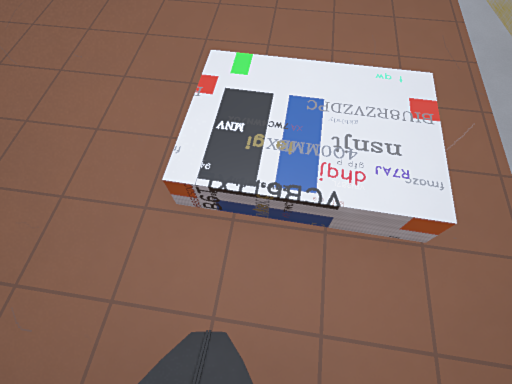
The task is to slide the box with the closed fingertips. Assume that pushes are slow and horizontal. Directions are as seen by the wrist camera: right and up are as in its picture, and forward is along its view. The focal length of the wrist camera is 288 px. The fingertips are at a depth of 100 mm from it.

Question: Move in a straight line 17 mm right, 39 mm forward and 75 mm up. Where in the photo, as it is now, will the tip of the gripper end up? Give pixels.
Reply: [258, 142]

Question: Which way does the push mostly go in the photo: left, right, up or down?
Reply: up

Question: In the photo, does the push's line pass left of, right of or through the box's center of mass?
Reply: Left of it

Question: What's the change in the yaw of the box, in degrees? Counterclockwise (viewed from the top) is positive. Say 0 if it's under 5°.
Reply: -16
